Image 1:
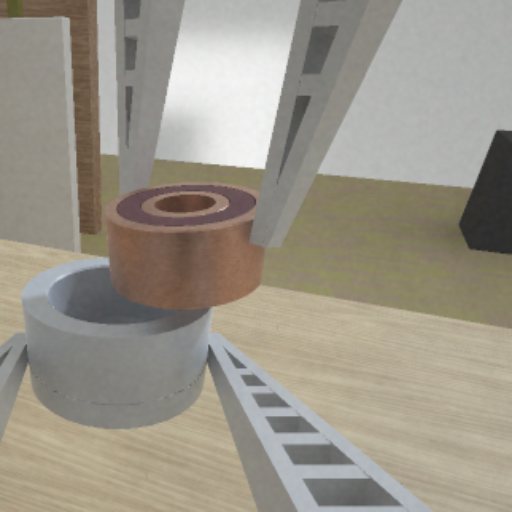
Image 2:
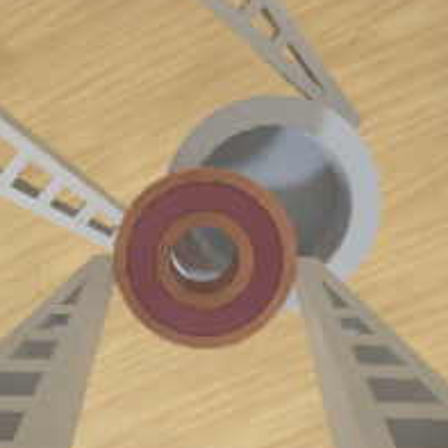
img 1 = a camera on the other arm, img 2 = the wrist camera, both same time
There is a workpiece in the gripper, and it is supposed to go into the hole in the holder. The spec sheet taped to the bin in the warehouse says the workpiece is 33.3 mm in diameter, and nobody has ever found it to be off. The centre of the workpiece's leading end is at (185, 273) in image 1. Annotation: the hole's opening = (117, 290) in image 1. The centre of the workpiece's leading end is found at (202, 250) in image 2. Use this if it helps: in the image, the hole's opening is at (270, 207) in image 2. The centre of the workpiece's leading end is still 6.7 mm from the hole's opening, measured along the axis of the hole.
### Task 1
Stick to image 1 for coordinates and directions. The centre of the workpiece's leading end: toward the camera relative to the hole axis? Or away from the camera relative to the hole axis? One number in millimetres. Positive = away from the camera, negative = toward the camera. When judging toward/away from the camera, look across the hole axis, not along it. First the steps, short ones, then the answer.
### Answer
Leading end at (185, 273), hole at (117, 290)
Gap along the axis ≈ 6.7 mm
Pushed straight in, it lands at (183, 300)
Its miss has a component of 8.3 px toward the camera
Scale that way ≈ 1.79 px/mm
Offset = 8.3 / 1.79 = 4.6 mm
Answer: -4.6
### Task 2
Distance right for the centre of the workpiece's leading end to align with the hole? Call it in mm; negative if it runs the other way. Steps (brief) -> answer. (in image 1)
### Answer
Leading end at (185, 273), hole at (117, 290)
Gap along the axis ≈ 6.7 mm
Pushed straight in, it lands at (183, 300)
Its miss has a component of 65.8 px right
Scale that way ≈ 4.25 px/mm
Offset = 65.8 / 4.25 = 15.5 mm
Answer: -15.5
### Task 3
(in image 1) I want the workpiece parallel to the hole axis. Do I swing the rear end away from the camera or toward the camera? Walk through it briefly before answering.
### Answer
Leading end at (185, 273)
10 mm back along its center line: (184, 230)
If it were straight, that would be at (188, 229)
The difference has a component of 0.5 px toward the camera
At about 1.45 px/mm, that's 0.5 / 1.45 = 0.3 mm
Its rear end leans asin(0.3 / 10) = 2° that way, so its leading end points away from the camera
Answer: Away
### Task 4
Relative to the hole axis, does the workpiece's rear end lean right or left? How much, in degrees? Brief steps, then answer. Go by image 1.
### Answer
Leading end at (185, 273)
10 mm back along its center line: (184, 230)
If it were straight, that would be at (188, 229)
The difference has a component of 3.9 px left
At about 4.74 px/mm, that's 3.9 / 4.74 = 0.8 mm
Its rear end leans asin(0.8 / 10) = 5° that way, so its leading end points right
Answer: 5 degrees left
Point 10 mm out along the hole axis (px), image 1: (117, 250)
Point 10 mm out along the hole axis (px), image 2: (275, 214)
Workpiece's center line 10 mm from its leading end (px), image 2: (204, 256)
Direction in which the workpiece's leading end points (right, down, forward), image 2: [0.01, -0.17, 0.99]
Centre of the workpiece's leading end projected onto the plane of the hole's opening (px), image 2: (202, 244)
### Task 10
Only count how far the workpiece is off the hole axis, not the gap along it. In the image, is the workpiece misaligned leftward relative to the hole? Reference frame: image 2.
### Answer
Yes
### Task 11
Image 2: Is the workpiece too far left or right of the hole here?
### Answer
left
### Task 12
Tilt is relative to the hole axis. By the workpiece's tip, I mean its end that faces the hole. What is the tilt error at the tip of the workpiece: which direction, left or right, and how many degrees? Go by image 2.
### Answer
Left, 2°
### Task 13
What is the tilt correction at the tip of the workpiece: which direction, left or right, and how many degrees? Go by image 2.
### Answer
Right, 2°
